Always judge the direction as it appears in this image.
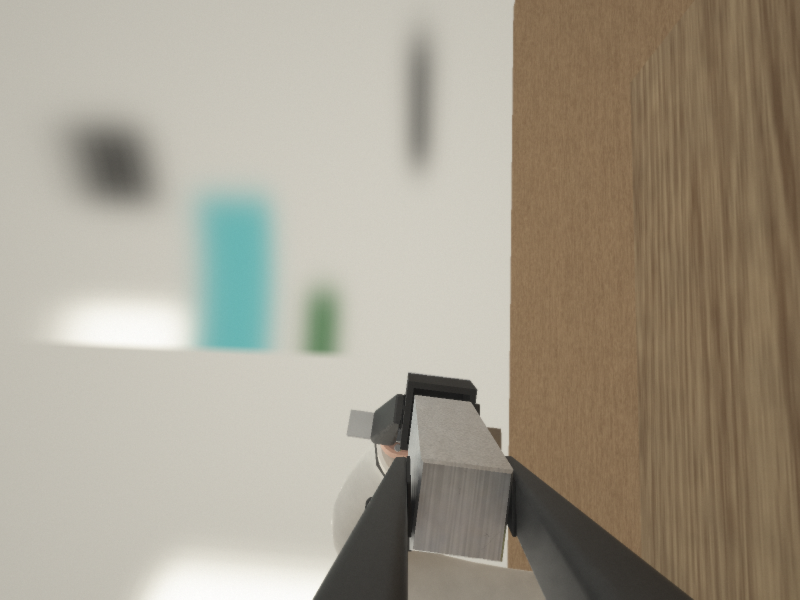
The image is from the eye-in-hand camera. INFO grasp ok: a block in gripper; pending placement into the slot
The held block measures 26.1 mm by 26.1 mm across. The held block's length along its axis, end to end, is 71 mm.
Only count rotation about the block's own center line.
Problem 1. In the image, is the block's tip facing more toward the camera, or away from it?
away
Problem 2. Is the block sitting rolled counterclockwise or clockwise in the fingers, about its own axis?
clockwise
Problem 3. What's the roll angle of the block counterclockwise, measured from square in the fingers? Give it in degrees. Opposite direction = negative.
-8
